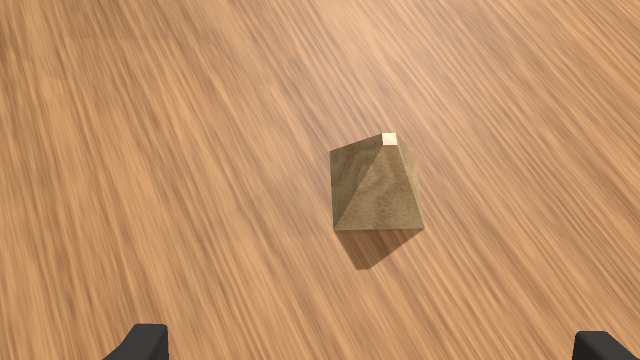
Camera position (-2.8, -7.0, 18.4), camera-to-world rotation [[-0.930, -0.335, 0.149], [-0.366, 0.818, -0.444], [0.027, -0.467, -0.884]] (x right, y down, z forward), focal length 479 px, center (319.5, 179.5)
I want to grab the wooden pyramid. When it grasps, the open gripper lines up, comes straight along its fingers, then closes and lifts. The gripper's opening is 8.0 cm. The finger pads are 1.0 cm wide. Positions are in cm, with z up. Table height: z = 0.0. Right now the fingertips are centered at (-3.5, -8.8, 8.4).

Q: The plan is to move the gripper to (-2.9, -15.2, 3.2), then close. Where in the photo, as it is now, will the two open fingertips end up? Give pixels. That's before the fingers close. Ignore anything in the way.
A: (281, 190) and (504, 195)

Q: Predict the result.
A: The fingers miss it, and close on air.

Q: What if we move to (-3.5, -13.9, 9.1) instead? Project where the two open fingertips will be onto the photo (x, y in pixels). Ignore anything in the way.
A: (274, 130) and (614, 138)

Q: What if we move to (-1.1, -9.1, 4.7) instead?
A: (131, 328) and (420, 333)
